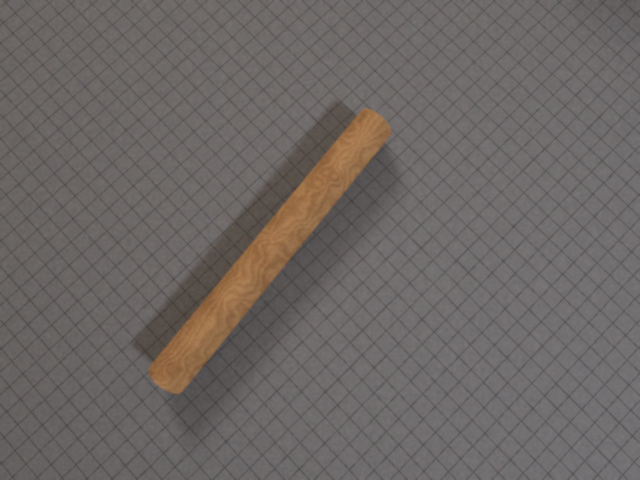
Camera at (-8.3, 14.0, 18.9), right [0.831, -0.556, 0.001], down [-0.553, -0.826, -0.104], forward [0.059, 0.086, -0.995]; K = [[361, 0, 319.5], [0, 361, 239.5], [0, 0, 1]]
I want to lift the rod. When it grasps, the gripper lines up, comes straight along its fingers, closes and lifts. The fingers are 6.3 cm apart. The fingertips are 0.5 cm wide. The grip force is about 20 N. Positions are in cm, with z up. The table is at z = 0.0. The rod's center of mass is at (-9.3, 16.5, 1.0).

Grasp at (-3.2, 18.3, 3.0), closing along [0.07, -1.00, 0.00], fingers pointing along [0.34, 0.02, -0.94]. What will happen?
The fingers miss it, and close on air.
